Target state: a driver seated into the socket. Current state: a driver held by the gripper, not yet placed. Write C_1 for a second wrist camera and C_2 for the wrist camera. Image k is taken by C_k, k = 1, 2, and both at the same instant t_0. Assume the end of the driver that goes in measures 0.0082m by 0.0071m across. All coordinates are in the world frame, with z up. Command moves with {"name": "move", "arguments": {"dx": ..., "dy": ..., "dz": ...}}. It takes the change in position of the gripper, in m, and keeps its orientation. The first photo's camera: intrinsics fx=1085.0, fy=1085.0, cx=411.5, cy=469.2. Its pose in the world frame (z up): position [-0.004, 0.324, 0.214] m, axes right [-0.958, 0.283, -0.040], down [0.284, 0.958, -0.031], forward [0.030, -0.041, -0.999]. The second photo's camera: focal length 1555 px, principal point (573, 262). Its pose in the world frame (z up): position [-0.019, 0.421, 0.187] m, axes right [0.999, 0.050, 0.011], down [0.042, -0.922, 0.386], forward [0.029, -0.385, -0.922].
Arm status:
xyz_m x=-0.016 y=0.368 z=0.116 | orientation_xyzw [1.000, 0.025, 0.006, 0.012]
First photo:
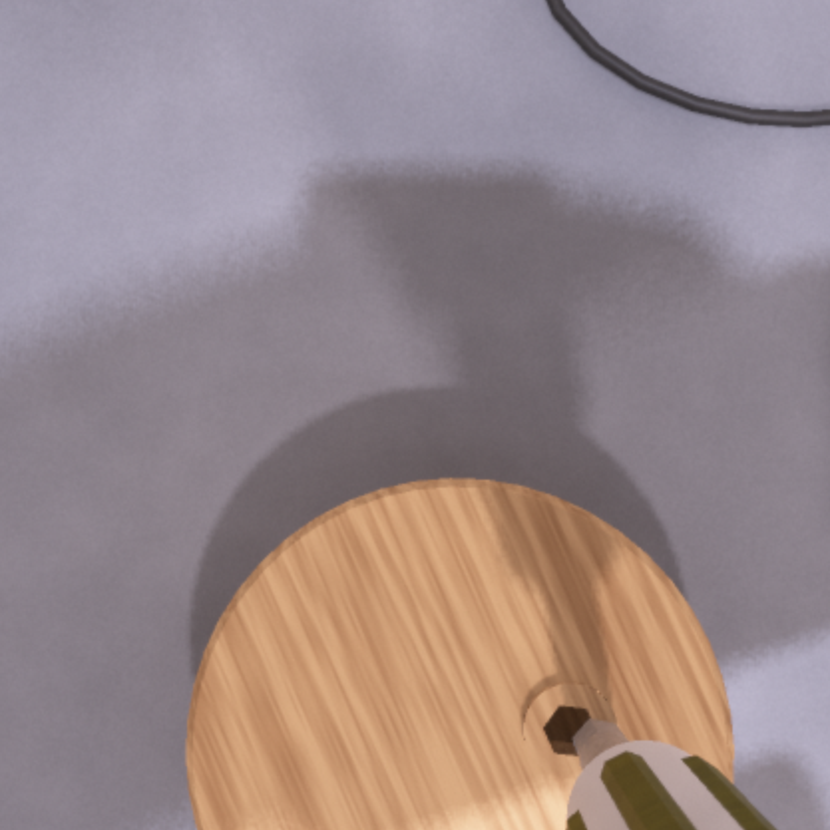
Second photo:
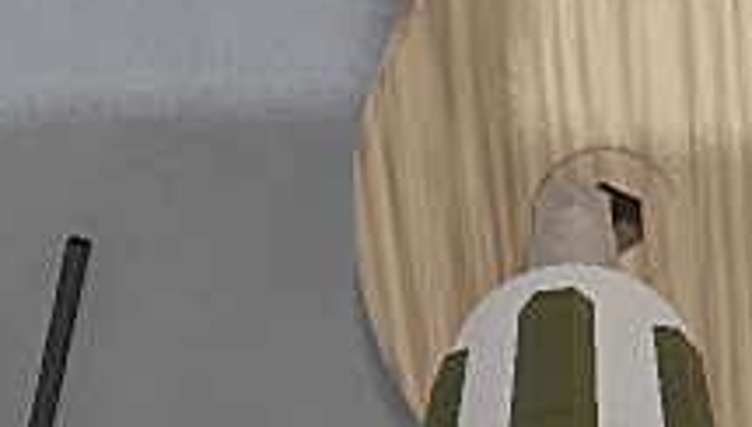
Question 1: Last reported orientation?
[1.000, 0.025, 0.006, 0.012]

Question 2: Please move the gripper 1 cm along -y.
{"name": "move", "arguments": {"dx": 0.000, "dy": -0.010, "dz": 0.000}}
